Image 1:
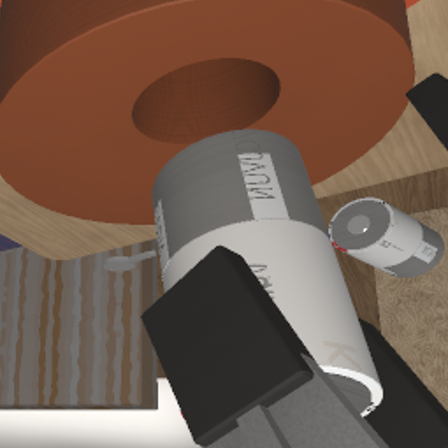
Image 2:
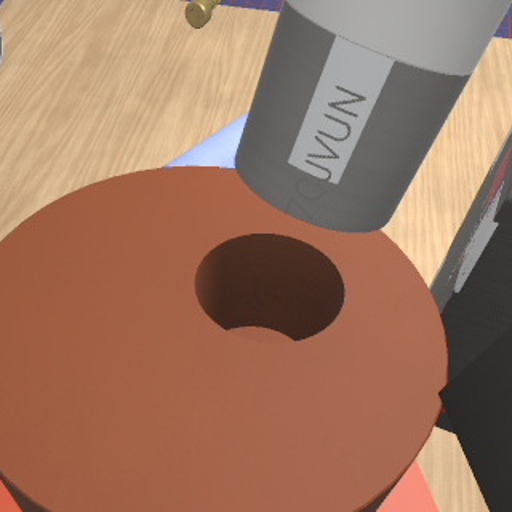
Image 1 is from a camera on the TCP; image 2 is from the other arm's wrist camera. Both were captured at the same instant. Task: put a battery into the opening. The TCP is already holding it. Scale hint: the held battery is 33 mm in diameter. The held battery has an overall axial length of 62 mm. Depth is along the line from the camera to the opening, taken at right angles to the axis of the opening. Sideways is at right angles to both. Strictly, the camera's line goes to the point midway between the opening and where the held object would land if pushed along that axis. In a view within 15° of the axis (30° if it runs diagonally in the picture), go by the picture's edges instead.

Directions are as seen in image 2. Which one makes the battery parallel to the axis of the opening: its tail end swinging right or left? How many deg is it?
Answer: left, 11°
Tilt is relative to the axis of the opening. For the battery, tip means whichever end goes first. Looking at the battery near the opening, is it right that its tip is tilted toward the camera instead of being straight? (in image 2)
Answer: Yes
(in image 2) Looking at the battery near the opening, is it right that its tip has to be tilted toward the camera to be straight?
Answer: No
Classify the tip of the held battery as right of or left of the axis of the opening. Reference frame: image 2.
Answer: right
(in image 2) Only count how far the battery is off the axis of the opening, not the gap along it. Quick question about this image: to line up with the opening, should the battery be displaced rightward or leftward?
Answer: It should be displaced leftward.
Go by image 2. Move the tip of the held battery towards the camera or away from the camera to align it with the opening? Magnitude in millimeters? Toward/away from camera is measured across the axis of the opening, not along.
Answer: towards, 2 mm
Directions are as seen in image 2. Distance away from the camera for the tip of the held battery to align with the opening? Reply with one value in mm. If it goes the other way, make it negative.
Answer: -2
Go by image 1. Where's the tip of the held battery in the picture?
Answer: (222, 183)
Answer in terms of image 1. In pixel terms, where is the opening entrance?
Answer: (202, 105)
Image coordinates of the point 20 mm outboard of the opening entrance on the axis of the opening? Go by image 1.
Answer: (204, 171)
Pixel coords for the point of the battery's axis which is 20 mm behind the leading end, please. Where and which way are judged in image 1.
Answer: (237, 244)
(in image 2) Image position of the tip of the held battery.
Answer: (312, 186)
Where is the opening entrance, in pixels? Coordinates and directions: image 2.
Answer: (269, 284)
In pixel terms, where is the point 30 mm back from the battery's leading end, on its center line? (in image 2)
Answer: (387, 12)
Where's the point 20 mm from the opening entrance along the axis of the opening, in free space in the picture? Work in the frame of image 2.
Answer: (281, 215)
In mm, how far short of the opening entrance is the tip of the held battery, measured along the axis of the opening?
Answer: 26 mm
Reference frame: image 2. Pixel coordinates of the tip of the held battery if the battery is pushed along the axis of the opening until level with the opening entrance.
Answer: (292, 281)
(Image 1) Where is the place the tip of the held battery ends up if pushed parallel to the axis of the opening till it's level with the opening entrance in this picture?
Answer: (219, 93)
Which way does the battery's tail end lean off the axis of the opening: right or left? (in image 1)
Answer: right
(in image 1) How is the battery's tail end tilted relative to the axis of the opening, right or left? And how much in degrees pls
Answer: right, 7°
